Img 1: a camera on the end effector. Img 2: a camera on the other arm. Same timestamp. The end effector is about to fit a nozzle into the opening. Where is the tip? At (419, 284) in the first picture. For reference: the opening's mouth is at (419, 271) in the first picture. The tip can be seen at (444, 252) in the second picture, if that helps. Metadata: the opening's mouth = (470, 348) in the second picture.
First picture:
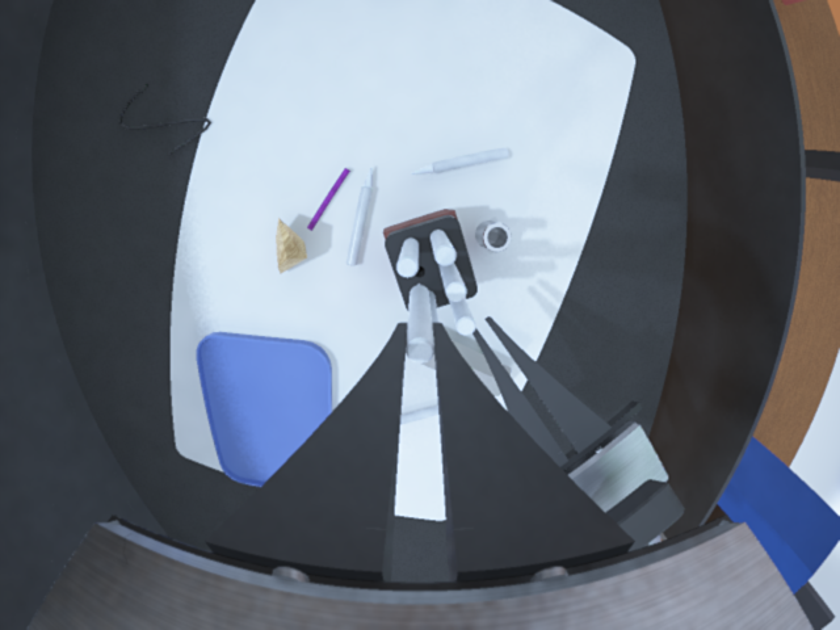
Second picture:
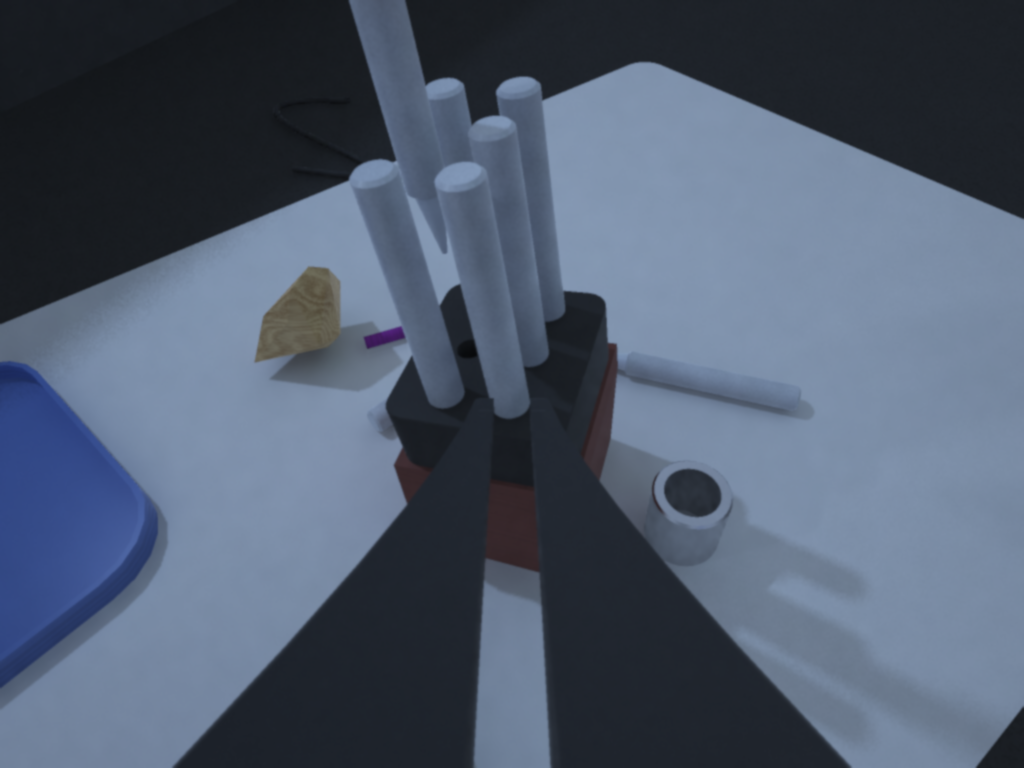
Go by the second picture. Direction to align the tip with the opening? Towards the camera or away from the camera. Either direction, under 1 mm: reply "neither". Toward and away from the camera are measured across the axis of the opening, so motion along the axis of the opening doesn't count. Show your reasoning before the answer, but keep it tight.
The second picture: tip at (444, 252), opening at (470, 348)
The first picture: tip at (419, 284), opening at (419, 271)
Let g be the gap along the axis, d the offset away from the second picture's camera, and s the offset to the right in the second picture
s ≈ 0.2 mm
In the second picture it looks 27.7 mm out along the axis: 0.73 g + 0.68 d = 27.7
In the first picture it looks 8.3 mm out along the axis: 0.23 g - 0.65 d - 0.73 s = 8.3
Solving: g = 37.6 mm, d = 0.3 mm
=> neither
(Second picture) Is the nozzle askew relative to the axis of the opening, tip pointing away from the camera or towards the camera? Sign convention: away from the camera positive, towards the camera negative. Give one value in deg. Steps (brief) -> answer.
If it were straight, the nozzle would be seen about 56° from end-on
It's seen about 55° from end-on
Its tail end leans 56 - 55 = 1° towards the camera, so its tip points away from the camera
=> 1
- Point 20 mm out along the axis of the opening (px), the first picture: (419, 278)
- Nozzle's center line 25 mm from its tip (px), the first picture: (419, 296)
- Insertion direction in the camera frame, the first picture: [0.00, -0.35, 0.94]
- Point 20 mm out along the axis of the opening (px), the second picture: (457, 301)
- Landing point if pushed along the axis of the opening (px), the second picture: (470, 348)
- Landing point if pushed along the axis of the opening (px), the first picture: (419, 271)
